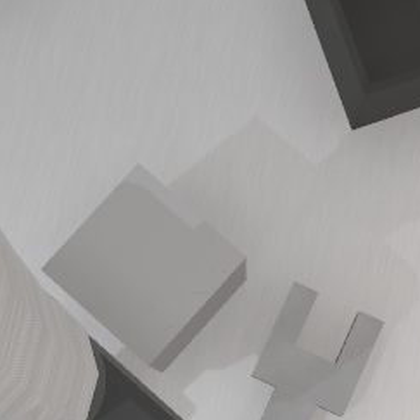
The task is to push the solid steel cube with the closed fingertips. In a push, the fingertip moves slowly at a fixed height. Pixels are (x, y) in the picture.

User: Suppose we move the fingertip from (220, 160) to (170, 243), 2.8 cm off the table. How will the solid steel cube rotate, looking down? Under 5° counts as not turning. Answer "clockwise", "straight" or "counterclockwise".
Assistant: straight
